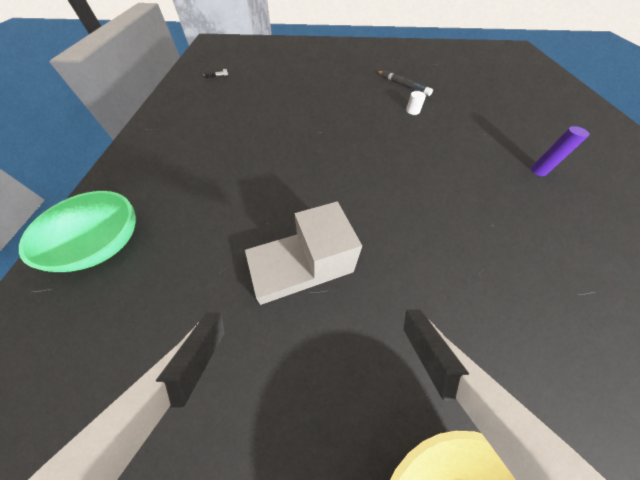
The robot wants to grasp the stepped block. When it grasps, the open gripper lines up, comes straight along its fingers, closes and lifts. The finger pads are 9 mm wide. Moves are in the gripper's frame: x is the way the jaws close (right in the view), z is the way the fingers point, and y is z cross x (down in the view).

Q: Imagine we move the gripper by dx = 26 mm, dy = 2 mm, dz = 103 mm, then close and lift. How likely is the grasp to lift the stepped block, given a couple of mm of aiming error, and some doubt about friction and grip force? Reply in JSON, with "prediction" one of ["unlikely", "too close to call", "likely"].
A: {"prediction": "likely"}
